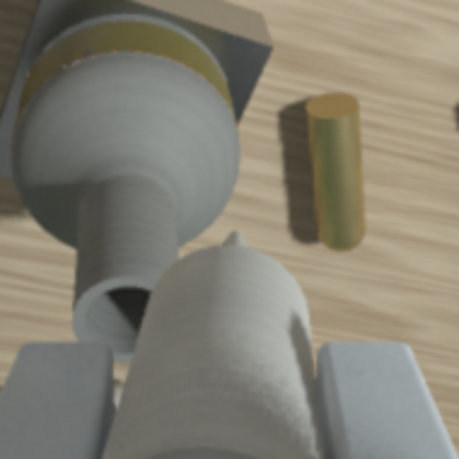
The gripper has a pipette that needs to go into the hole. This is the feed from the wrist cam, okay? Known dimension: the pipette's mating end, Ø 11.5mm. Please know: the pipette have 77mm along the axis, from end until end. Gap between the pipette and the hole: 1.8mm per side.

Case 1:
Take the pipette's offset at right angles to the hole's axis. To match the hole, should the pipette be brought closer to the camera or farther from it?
Farther

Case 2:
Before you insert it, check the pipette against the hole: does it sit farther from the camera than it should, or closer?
Closer

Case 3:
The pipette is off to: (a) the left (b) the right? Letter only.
b

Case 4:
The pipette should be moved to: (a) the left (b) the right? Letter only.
a

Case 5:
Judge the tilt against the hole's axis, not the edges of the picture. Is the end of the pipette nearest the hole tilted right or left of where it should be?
right

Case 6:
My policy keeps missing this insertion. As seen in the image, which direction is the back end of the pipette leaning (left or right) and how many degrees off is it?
Left, 7 degrees

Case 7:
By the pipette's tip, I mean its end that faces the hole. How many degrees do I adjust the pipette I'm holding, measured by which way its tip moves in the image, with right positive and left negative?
-7°

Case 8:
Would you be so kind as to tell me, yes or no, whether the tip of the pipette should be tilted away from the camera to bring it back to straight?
No

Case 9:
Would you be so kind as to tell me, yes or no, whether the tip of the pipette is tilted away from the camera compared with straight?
Yes
